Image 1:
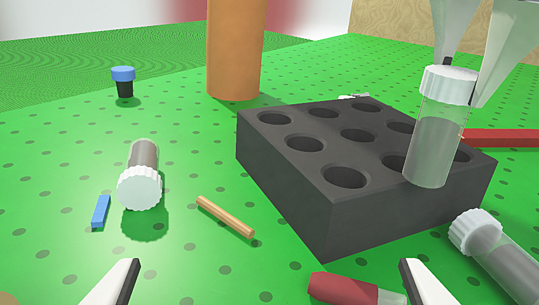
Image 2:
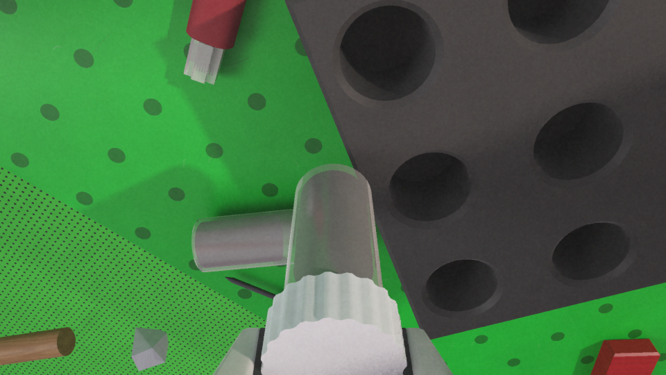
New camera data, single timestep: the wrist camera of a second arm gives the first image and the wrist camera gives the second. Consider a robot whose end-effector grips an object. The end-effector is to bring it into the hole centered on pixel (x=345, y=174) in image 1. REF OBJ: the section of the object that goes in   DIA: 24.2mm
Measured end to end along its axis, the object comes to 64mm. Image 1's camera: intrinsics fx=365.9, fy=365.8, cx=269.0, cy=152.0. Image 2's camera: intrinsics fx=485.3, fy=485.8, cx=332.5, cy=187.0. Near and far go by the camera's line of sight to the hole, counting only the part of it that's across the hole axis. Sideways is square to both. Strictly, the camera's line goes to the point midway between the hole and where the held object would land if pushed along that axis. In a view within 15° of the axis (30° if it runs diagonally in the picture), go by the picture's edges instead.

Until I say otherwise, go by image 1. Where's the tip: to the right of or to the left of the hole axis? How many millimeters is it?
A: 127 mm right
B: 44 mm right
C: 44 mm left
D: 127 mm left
B
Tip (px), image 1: (422, 178)
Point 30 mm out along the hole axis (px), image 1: (354, 131)
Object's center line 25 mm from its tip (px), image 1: (434, 140)
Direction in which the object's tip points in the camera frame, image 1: [-0.07, 0.88, 0.47]
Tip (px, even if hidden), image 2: (333, 195)
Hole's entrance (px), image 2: (388, 57)
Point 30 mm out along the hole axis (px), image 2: (400, 99)
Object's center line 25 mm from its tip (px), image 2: (333, 245)
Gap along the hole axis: 7 mm
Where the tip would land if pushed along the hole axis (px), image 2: (333, 182)
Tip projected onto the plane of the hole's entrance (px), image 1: (419, 188)
